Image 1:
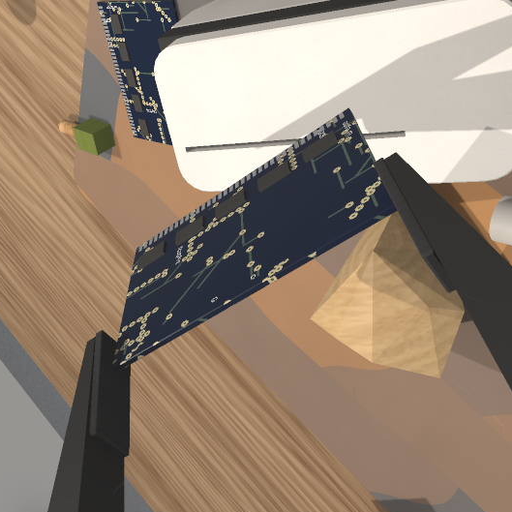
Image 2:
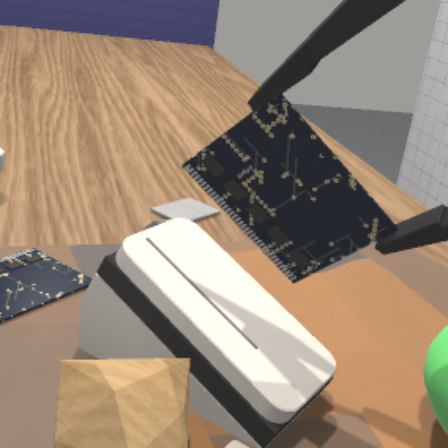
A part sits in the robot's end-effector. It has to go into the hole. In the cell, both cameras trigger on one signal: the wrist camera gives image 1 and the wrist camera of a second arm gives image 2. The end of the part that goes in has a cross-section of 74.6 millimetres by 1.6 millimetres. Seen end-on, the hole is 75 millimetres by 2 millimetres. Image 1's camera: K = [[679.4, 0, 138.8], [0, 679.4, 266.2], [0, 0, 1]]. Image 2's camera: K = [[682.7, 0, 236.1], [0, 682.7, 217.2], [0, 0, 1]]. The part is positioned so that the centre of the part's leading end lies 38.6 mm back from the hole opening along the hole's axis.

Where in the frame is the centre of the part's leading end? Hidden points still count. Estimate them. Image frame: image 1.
(236, 184)

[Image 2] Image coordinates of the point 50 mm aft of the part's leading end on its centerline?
(325, 172)

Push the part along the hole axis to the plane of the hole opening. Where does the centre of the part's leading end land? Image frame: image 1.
(275, 129)

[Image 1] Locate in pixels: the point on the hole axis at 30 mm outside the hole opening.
(258, 185)

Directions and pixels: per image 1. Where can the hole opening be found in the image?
(286, 142)

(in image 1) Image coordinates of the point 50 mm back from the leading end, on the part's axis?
(240, 277)

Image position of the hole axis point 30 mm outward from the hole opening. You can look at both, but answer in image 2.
(229, 246)

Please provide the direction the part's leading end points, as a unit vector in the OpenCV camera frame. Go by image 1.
[0.10, -0.53, 0.84]

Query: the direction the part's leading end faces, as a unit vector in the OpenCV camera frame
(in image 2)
[-0.68, 0.43, 0.59]

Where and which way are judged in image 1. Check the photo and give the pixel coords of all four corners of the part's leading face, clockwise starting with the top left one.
(140, 245), (343, 110), (346, 115), (143, 248)

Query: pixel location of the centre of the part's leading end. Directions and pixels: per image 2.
(239, 226)

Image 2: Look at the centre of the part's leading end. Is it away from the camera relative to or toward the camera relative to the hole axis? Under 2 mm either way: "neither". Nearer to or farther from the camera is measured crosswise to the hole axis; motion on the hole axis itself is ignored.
away

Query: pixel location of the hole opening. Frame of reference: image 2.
(200, 291)

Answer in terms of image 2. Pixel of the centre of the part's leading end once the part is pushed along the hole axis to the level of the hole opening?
(201, 283)

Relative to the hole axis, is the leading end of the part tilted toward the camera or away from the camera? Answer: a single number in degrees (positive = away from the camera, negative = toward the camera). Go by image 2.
7

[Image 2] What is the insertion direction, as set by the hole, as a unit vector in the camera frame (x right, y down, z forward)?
[-0.46, 0.72, 0.53]

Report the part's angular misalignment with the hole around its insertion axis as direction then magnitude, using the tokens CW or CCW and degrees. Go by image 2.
CCW 24

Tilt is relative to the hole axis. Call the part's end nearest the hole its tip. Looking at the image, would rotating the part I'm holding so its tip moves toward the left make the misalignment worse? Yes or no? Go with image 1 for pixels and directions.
Yes

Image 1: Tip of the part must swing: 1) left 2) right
2
